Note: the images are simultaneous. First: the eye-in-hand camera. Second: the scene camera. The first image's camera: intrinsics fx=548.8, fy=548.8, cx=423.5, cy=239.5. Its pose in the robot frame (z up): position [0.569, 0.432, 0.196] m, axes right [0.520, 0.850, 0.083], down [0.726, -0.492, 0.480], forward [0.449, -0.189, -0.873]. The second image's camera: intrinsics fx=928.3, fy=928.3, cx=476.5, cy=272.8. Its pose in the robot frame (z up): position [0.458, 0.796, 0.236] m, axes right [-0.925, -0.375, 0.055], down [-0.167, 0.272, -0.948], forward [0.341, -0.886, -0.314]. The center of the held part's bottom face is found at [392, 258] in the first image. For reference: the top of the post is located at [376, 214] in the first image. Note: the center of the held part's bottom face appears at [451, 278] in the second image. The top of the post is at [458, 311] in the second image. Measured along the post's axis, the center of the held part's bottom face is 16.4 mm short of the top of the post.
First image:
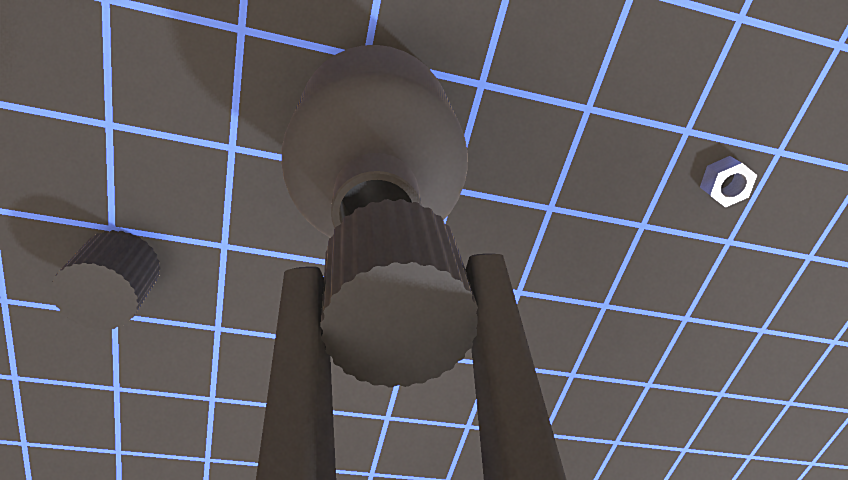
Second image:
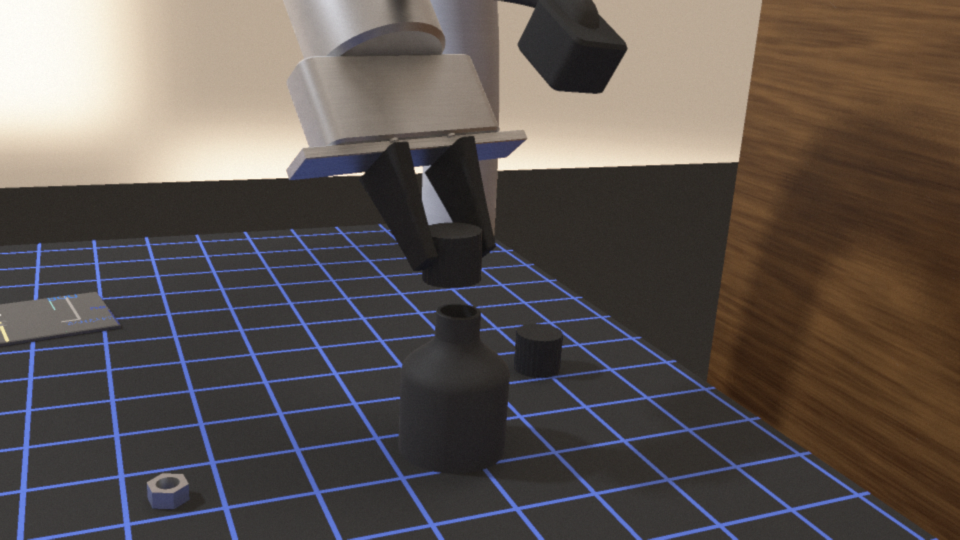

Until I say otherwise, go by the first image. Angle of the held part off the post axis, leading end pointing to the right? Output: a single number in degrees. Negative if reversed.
-2

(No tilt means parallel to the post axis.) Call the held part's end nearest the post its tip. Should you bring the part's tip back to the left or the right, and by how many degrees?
The right, 2°

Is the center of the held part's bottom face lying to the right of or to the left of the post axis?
right

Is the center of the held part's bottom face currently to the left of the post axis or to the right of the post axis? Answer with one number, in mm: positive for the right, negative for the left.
3.1

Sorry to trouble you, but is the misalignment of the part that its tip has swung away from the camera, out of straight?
No
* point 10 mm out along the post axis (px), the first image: [377, 233]
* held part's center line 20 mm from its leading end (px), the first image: [399, 314]
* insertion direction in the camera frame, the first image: [-0.08, -0.48, 0.87]
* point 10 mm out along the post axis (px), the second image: [459, 291]
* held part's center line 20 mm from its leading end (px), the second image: [451, 239]
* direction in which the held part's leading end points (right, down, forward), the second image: [-0.01, 0.95, 0.31]
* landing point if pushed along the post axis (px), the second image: [450, 310]
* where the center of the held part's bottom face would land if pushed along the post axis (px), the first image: [390, 224]
